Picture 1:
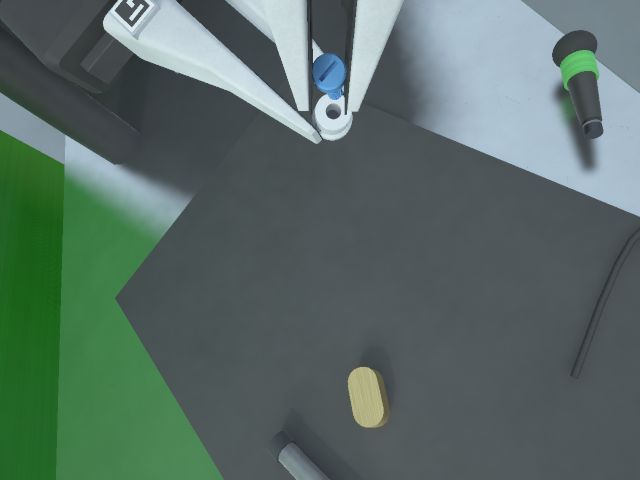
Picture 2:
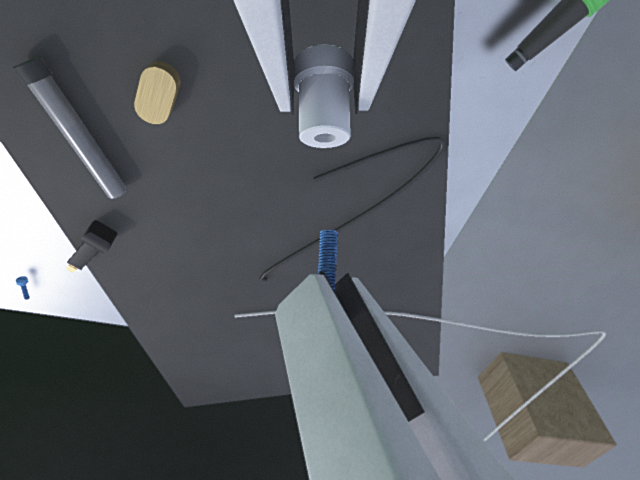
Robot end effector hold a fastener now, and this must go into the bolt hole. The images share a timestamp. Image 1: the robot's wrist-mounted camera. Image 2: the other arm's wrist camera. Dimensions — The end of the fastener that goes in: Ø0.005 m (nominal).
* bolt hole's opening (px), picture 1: (333, 111)
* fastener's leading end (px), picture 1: (334, 92)
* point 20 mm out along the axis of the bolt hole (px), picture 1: (335, 100)
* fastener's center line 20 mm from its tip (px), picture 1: (329, 76)
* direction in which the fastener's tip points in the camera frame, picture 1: [0.11, -0.12, 0.99]
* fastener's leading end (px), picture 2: (329, 232)
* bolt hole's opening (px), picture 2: (324, 138)
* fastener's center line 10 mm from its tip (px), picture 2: (327, 269)
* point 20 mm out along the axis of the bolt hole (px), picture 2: (326, 207)
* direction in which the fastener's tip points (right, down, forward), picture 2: [0.05, -0.97, 0.25]
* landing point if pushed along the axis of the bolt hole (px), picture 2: (327, 136)
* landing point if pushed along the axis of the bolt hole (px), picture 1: (332, 108)
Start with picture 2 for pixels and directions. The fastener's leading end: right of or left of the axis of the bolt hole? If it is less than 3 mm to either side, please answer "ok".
ok
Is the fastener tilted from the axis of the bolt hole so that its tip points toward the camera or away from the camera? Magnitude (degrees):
away, 5 degrees
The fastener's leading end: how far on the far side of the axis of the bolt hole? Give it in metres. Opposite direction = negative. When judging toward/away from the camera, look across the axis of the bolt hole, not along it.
-0.001
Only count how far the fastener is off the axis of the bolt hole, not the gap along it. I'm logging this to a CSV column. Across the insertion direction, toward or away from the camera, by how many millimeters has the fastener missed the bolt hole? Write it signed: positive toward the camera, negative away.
1
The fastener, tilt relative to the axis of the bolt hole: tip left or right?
right
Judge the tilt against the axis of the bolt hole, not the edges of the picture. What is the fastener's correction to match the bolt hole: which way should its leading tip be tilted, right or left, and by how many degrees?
Left, 4 degrees
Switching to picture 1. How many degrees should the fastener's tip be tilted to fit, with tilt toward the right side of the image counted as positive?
-6°
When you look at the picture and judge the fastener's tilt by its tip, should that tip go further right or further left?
The tip should go further left.
